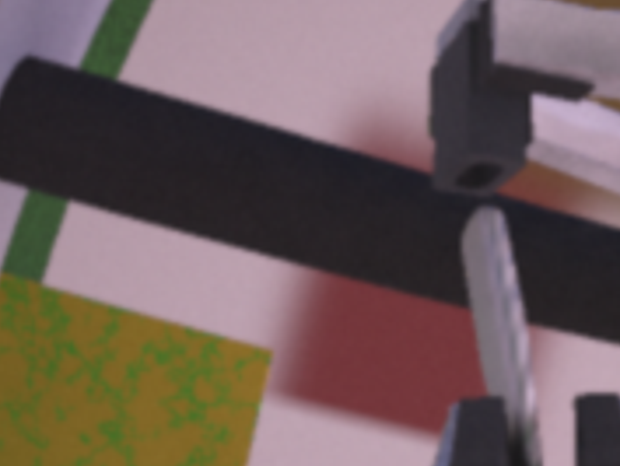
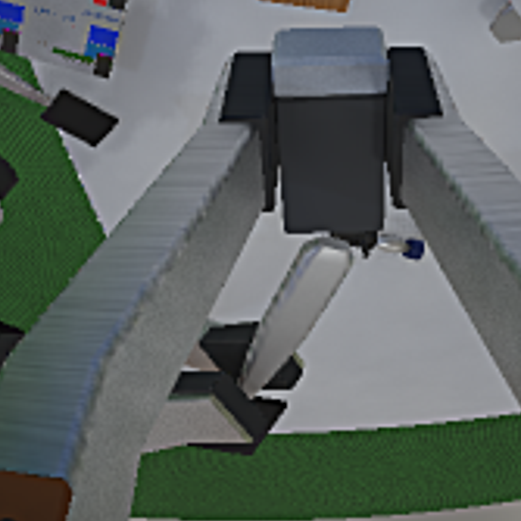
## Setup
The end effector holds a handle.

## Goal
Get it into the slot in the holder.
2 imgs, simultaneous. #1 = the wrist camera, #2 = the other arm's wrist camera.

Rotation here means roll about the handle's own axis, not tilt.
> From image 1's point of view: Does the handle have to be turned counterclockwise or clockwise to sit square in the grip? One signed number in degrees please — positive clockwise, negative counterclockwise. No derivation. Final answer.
-29

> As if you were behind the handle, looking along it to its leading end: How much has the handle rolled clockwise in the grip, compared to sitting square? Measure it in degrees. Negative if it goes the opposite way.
29

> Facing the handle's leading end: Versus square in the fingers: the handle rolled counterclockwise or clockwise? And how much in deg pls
counterclockwise, 29°
